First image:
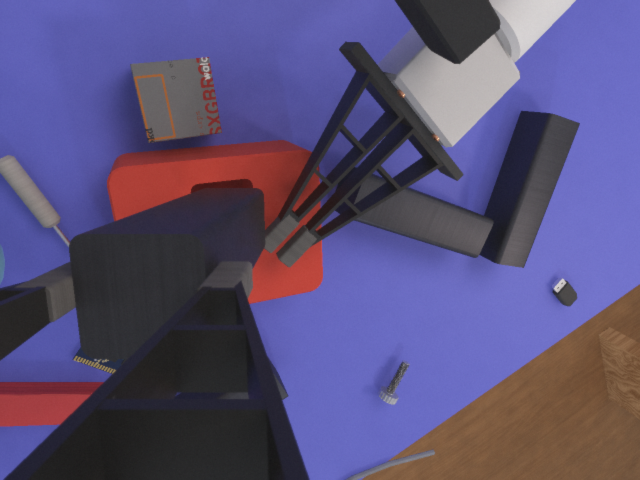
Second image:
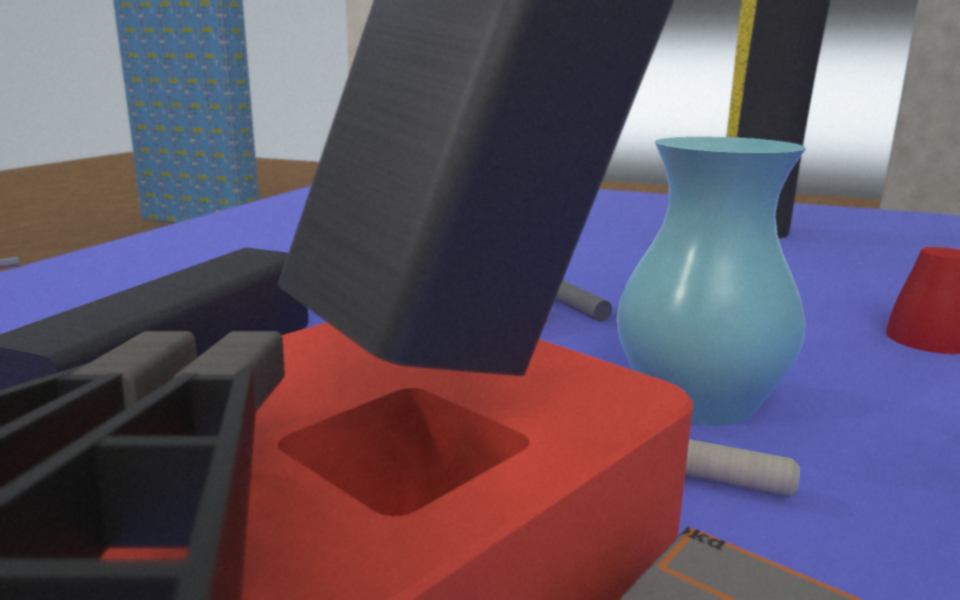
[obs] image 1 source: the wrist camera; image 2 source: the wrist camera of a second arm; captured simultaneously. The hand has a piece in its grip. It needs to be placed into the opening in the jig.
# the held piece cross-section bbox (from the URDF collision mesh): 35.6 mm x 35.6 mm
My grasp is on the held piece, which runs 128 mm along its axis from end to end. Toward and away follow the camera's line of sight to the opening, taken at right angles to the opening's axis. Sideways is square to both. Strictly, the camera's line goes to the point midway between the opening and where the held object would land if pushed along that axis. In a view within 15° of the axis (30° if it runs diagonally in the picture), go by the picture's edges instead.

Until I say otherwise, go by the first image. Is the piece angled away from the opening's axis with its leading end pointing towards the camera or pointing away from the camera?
Away

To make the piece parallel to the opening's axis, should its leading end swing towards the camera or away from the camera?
Towards

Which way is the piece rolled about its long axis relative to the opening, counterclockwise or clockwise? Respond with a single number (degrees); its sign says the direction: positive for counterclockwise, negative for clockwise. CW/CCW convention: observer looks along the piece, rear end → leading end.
-4

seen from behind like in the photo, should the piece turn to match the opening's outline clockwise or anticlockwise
anticlockwise

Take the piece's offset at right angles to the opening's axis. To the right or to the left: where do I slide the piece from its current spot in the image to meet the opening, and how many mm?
To the left, 0.9 mm

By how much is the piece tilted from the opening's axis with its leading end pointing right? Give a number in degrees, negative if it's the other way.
14

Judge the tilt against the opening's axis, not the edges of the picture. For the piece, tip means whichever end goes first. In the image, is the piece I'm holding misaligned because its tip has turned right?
Yes

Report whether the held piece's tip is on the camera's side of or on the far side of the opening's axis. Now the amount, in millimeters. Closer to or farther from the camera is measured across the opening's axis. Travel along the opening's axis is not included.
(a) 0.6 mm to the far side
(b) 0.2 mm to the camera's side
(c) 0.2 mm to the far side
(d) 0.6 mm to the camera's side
d

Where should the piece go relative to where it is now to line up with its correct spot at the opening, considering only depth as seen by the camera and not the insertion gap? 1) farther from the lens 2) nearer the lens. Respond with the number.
1
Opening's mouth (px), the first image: x=225, y=211
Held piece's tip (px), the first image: x=232, y=220
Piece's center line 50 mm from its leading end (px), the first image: x=210, y=238
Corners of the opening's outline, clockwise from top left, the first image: x=189, y=184, x=252, y=177, x=257, y=234, x=198, y=243
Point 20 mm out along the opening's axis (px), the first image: x=230, y=220
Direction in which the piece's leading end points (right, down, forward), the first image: [0.00, -0.21, 0.98]
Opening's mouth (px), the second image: x=404, y=441
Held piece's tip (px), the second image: x=403, y=329
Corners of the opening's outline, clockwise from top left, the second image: x=268, y=442, x=412, y=384, x=539, y=441, x=393, y=523
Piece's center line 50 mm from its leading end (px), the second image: x=503, y=57
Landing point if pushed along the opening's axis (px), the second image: x=405, y=444
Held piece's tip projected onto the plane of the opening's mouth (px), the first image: x=225, y=209
